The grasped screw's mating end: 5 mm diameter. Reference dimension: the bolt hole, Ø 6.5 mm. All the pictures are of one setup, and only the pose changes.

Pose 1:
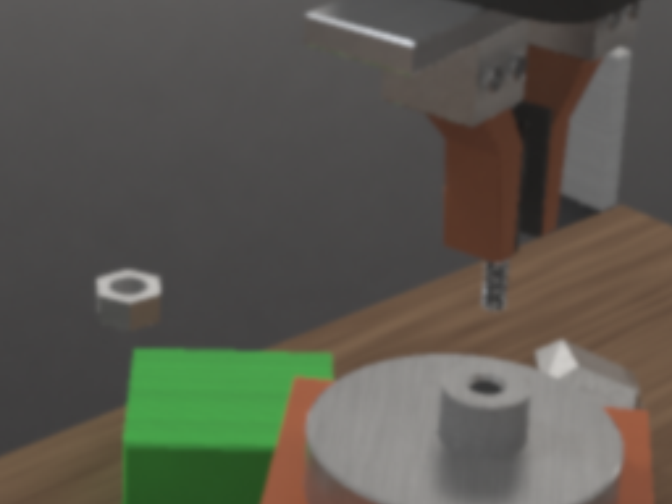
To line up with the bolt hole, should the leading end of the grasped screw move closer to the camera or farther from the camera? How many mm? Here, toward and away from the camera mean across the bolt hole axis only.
closer, 0.1 mm

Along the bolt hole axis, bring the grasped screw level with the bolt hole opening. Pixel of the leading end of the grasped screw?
(487, 384)

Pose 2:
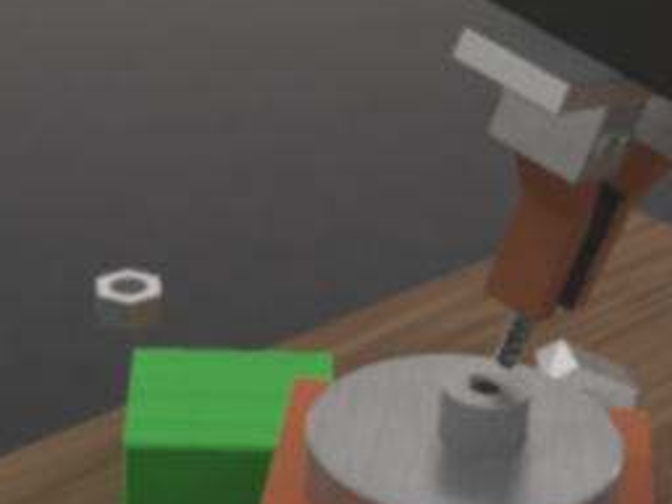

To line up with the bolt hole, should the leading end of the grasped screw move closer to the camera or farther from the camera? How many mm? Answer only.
closer, 3.8 mm

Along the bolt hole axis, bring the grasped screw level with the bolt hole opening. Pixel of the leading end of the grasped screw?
(503, 376)
